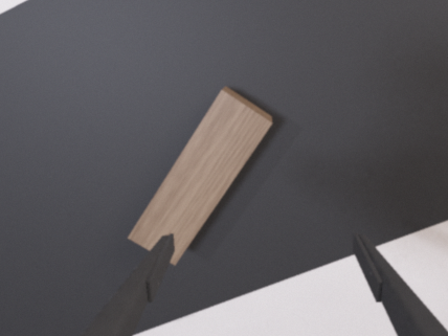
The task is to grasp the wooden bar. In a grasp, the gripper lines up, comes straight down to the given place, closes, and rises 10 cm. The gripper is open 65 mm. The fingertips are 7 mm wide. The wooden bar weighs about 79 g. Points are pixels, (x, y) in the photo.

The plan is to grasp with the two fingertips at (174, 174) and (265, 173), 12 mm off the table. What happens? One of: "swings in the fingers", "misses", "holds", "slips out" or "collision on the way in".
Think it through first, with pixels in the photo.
Way in: a finger hits the wooden bar at (170, 184).
Answer: collision on the way in
